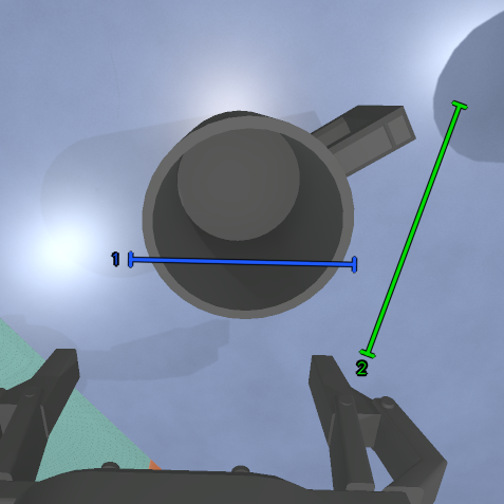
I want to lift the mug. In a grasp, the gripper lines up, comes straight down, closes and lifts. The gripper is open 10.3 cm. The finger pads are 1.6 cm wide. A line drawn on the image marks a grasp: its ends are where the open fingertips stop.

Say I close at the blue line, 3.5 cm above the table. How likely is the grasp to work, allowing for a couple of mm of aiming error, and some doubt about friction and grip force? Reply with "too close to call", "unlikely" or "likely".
unlikely
